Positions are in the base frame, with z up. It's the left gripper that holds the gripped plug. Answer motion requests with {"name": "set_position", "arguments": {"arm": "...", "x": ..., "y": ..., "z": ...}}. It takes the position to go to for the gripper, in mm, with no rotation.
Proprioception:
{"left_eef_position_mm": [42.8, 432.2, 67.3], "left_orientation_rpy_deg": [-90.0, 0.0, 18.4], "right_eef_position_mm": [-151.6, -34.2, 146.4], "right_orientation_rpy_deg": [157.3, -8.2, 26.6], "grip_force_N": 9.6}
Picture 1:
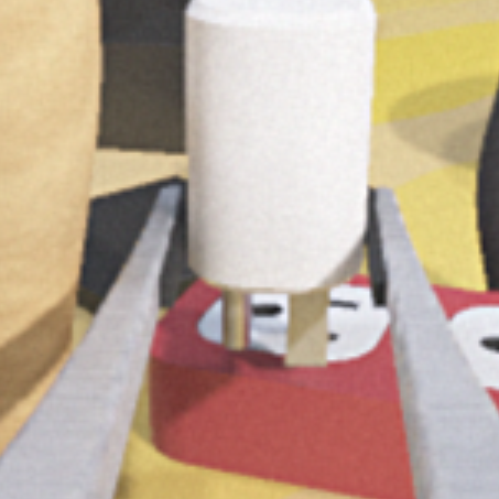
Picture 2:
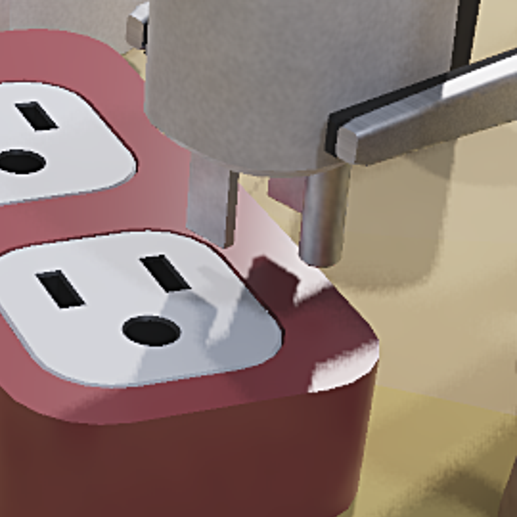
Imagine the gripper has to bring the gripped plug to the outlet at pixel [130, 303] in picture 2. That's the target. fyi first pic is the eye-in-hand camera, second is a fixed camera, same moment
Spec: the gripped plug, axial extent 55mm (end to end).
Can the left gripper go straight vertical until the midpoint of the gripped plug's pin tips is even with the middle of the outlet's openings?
{"name": "set_position", "arguments": {"arm": "left", "x": 42.8, "y": 432.2, "z": 63.5}}

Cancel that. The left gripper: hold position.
{"name": "set_position", "arguments": {"arm": "left", "x": 42.8, "y": 432.2, "z": 67.3}}
